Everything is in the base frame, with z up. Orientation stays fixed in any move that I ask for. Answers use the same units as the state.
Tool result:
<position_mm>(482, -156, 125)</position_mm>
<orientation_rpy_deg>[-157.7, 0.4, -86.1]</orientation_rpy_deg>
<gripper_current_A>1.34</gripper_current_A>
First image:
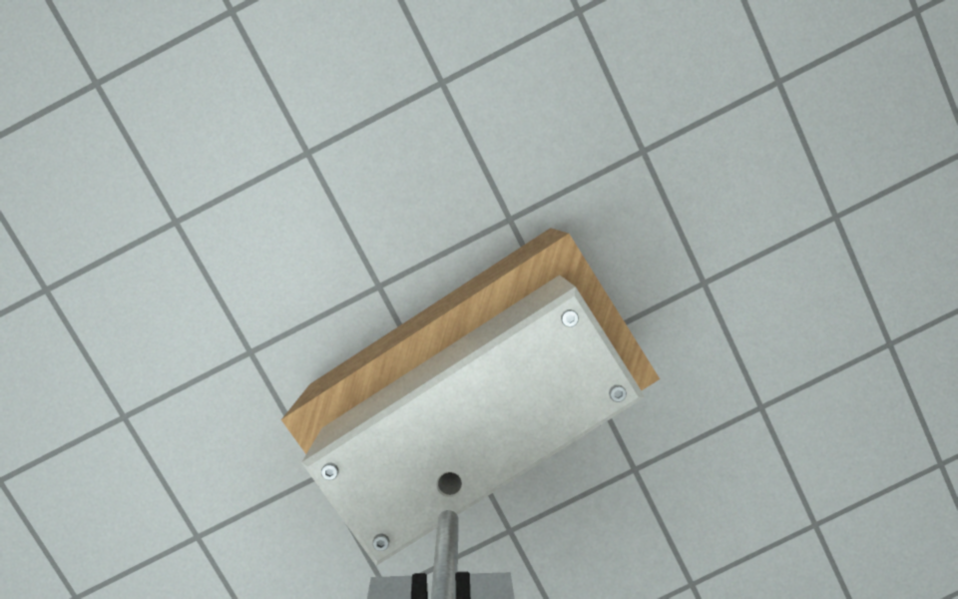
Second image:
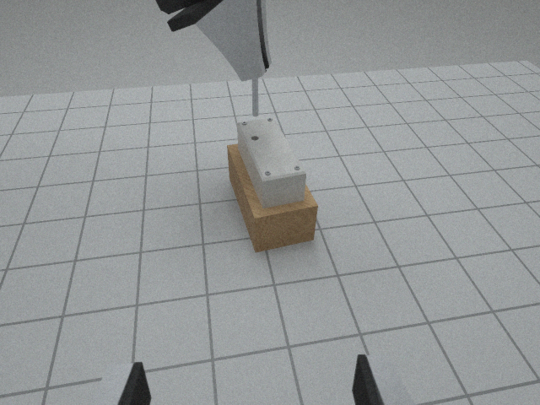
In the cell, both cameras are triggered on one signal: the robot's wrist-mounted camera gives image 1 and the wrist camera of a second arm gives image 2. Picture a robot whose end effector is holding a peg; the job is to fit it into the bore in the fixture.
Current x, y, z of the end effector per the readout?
(482, -156, 125)
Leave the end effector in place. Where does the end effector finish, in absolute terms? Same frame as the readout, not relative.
(482, -156, 125)
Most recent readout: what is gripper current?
1.34 A
